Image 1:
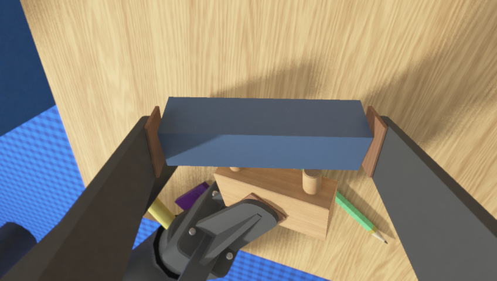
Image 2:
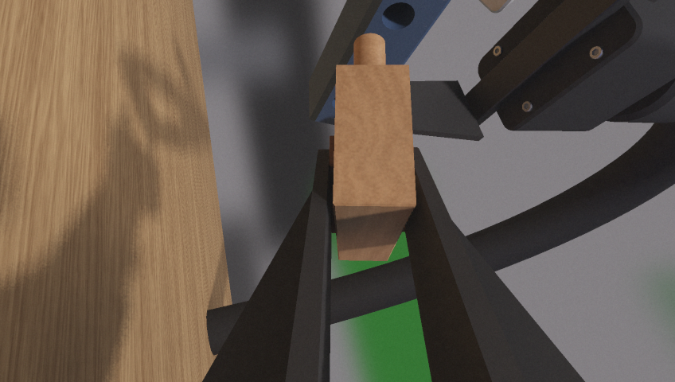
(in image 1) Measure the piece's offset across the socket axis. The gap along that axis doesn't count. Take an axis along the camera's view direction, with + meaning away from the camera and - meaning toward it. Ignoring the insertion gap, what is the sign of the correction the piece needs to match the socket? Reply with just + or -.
-
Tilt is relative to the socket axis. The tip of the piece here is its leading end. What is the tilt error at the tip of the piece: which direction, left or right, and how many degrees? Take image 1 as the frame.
Left, 8°
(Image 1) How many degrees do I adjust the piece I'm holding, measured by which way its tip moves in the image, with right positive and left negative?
8°
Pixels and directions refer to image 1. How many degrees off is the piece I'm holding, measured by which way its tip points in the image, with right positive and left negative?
-8°
